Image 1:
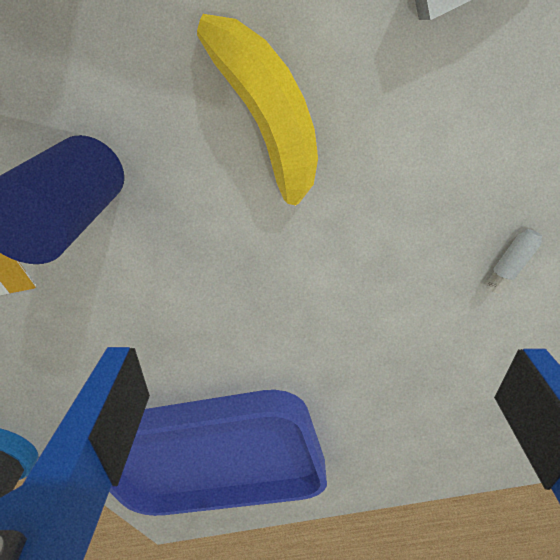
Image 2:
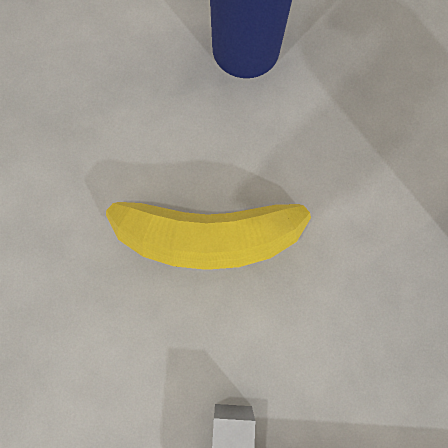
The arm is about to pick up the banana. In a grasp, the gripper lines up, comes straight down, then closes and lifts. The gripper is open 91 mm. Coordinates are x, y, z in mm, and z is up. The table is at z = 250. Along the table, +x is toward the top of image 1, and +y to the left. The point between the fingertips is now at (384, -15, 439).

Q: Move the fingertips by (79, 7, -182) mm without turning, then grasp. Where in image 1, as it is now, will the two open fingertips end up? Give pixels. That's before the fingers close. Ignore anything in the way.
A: (205, 4) and (377, 3)

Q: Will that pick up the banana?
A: No

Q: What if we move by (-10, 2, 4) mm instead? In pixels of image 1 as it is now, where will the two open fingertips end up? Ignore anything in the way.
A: (138, 410) and (490, 412)

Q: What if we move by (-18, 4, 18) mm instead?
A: (116, 482) and (496, 485)

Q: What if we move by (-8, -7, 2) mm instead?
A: (172, 399) and (524, 401)

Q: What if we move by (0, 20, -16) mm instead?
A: (89, 329) and (406, 330)

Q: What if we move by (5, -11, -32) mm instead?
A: (207, 284) and (497, 284)

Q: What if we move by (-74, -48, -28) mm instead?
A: (311, 441) and (526, 443)

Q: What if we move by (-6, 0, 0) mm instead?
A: (147, 387) and (496, 389)

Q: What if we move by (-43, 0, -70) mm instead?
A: (207, 318) and (401, 318)
